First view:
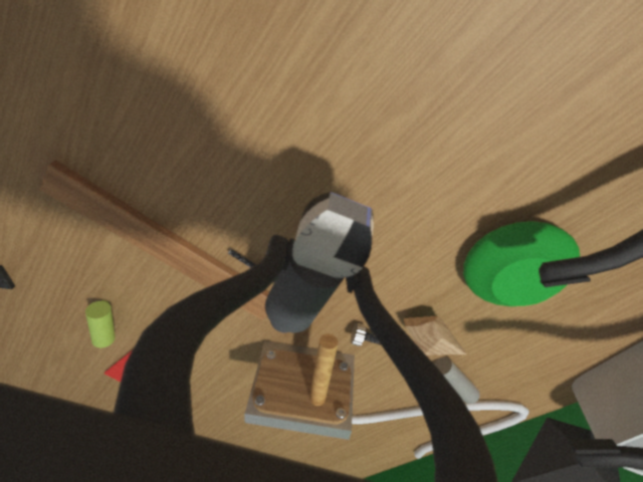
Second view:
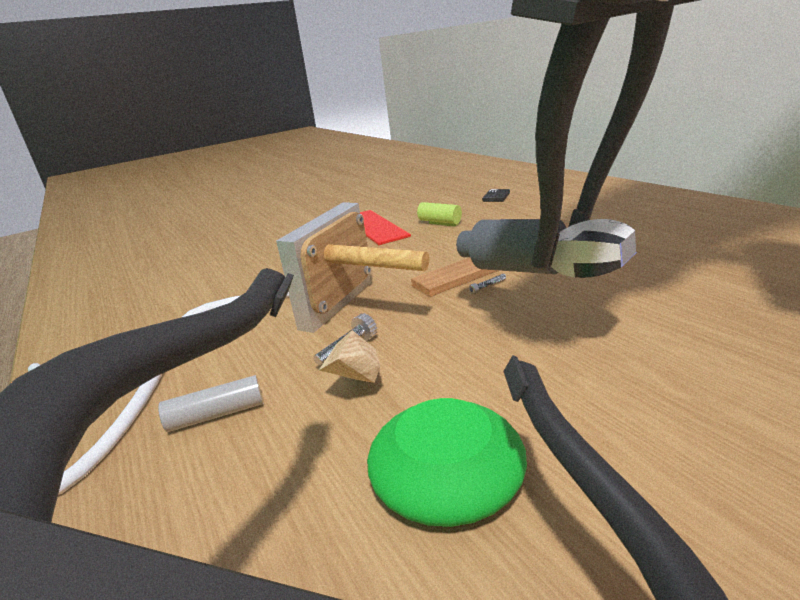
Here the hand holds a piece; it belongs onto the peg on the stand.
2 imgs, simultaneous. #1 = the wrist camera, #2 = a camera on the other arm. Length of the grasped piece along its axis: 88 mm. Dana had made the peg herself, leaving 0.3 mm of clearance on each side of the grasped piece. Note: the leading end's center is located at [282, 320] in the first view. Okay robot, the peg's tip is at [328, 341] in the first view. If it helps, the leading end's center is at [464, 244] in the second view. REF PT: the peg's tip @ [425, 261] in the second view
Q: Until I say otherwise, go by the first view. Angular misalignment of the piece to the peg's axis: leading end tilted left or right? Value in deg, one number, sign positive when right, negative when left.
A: -15
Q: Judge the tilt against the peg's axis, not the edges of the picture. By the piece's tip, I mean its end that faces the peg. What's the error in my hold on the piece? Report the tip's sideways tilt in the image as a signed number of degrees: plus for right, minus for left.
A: -15°
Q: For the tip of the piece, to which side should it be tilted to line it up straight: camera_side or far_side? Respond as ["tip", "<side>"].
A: ["tip", "camera_side"]
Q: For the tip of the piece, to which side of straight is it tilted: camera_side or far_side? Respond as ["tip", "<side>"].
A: ["tip", "far_side"]
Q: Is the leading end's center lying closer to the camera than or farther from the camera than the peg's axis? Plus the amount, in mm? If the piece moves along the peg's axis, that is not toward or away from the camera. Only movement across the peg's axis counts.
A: farther, 0.5 mm
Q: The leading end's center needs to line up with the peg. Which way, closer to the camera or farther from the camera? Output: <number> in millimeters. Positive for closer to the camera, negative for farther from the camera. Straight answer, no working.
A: 0.5
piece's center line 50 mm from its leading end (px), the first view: [315, 267]
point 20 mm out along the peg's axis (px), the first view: [333, 317]
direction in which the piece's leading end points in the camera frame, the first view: [-0.35, 0.62, 0.70]
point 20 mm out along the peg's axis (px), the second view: [461, 264]
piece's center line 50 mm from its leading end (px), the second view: [547, 246]
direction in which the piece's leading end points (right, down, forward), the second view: [-0.71, -0.10, 0.69]
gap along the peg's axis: 11.8 mm
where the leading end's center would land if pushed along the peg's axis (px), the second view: [444, 242]
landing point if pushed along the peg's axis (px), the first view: [281, 334]
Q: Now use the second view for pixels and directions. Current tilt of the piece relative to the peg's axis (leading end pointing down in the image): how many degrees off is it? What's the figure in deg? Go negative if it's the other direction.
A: 1
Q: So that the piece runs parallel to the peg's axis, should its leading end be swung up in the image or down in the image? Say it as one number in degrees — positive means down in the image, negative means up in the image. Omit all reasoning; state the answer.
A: -1
